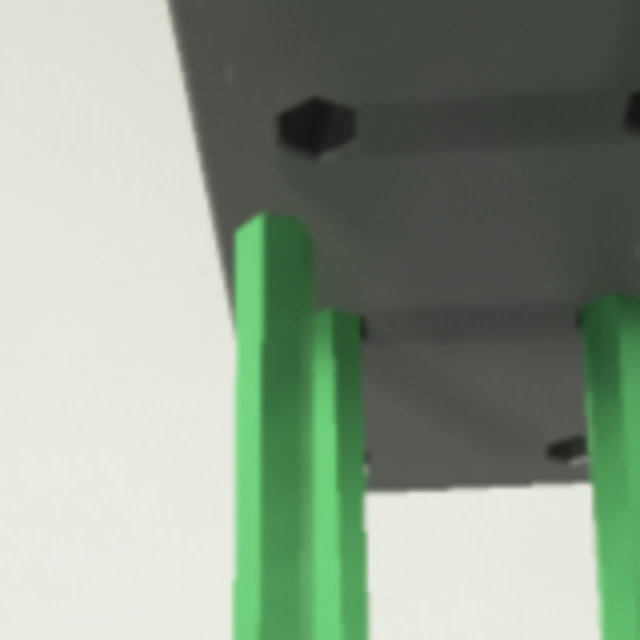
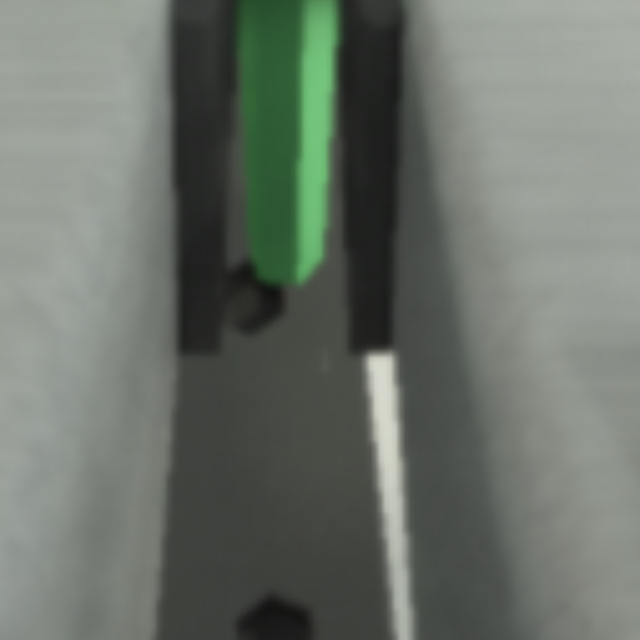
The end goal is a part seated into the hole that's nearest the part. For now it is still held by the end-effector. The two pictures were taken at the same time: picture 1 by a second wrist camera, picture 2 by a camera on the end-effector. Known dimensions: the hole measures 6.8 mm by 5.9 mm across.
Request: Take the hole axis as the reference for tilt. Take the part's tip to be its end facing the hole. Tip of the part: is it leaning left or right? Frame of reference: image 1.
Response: Right.
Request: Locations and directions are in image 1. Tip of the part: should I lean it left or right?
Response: Left.
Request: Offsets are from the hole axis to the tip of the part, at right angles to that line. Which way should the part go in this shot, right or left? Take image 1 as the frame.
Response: It should go right.
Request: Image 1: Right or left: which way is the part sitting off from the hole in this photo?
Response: left
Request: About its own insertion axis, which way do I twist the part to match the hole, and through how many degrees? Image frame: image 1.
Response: Clockwise, through 15 degrees.
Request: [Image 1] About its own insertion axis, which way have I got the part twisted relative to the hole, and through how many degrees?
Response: Counterclockwise, through 15 degrees.
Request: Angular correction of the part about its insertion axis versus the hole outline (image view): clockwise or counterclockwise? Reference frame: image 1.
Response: clockwise
